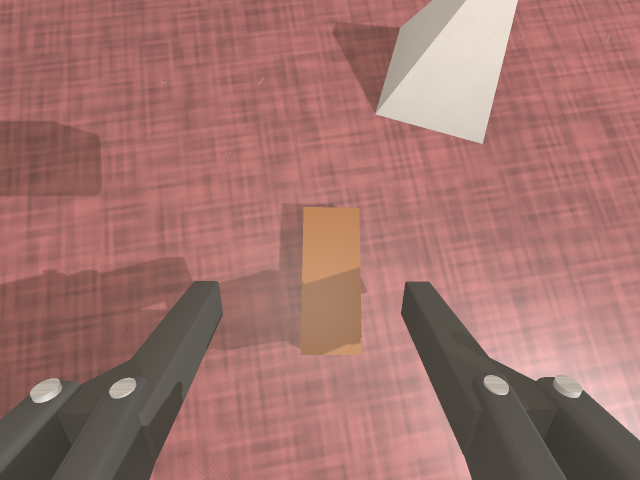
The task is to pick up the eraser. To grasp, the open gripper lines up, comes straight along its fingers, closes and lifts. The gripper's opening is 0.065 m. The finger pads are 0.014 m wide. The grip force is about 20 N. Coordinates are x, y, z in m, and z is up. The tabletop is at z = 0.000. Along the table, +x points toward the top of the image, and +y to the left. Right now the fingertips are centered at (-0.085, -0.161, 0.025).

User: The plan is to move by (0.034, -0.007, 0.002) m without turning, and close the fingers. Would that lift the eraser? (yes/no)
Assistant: no

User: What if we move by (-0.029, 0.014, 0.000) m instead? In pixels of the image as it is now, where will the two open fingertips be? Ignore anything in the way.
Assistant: (172, 388) and (366, 387)

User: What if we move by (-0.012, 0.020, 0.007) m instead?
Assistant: (148, 334) and (349, 334)

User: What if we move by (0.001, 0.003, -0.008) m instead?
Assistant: (220, 296) and (390, 296)
